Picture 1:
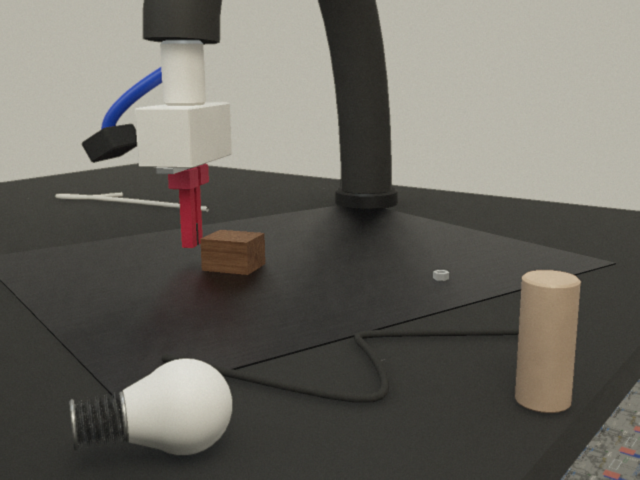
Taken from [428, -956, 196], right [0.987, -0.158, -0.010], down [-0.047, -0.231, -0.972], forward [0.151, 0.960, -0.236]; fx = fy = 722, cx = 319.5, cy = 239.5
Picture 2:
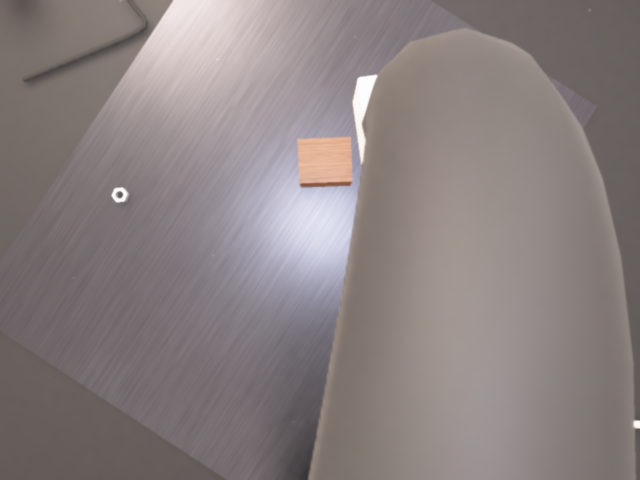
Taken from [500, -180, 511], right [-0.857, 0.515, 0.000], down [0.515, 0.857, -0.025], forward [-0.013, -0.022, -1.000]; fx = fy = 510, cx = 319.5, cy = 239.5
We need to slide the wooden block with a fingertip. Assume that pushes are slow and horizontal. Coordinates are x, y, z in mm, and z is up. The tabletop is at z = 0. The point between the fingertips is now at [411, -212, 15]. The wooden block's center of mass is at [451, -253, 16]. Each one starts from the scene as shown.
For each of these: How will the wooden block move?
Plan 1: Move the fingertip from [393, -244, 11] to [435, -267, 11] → It slides, and turns counterclockwise by about 20° (seen from above).
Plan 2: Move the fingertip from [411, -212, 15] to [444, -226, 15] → It slides, and turns clockwise by about 10° (seen from above).
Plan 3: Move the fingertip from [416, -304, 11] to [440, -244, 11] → It slides, and turns clockwise by about 40° (seen from above).
